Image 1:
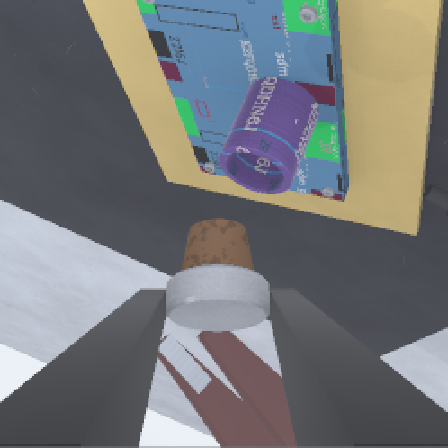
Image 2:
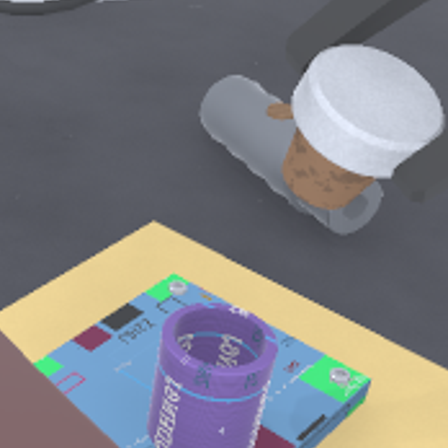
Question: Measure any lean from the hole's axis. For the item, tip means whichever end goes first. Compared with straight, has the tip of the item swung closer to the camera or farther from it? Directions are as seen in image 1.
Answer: farther

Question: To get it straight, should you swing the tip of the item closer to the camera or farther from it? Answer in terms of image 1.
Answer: closer

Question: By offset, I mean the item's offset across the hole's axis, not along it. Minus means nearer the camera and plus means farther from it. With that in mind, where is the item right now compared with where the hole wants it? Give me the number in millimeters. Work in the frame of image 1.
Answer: -18 mm

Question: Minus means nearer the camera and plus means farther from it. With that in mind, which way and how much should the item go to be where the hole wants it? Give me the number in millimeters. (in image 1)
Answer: +18 mm

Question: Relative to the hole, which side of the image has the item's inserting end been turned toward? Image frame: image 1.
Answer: Left
